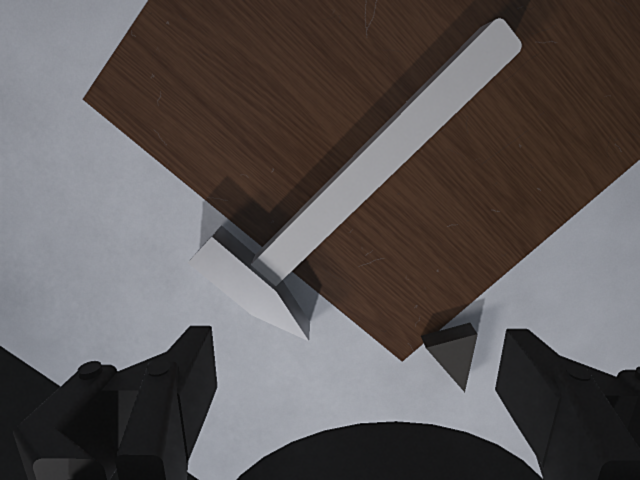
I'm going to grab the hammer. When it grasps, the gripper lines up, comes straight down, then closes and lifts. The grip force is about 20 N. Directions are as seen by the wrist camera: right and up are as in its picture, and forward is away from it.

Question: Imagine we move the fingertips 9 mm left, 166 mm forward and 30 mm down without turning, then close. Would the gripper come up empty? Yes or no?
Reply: Yes
